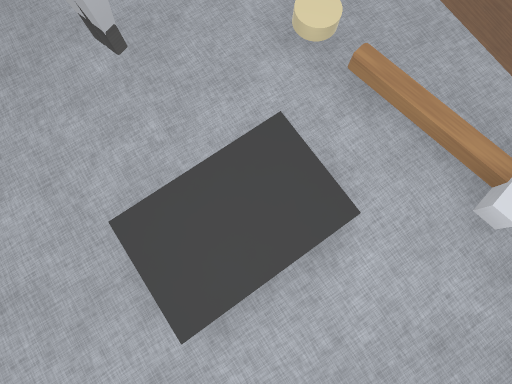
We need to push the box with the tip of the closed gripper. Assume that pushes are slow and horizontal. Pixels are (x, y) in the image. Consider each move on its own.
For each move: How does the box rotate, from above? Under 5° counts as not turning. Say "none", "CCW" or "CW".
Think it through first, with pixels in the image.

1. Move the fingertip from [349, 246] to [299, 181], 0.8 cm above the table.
Center of mass: [236, 221]
Looking along the push, its line passes 8.2 cm right of the center of mass.
Pushing on the right turns it counterclockwise.
Answer: CCW

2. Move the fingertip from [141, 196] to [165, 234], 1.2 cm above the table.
Center of mass: [236, 221]
Looking along the push, its line passes 6.7 cm right of the center of mass.
Pushing on the right turns it counterclockwise.
Answer: CCW

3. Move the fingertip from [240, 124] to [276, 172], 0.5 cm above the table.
Center of mass: [236, 221]
Looking along the push, its line passes 6.7 cm left of the center of mass.
Pushing on the left turns it clockwise.
Answer: CW

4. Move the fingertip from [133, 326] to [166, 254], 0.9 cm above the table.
Center of mass: [236, 221]
Looking along the push, its line passes 5.6 cm left of the center of mass.
Pushing on the left turns it clockwise.
Answer: CW

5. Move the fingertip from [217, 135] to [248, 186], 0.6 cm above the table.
Center of mass: [236, 221]
Looking along the push, its line passes 3.1 cm left of the center of mass.
Pushing on the left turns it clockwise.
Answer: CW

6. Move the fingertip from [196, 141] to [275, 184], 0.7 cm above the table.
Center of mass: [236, 221]
Looking along the push, its line passes 5.7 cm left of the center of mass.
Pushing on the left turns it clockwise.
Answer: CW
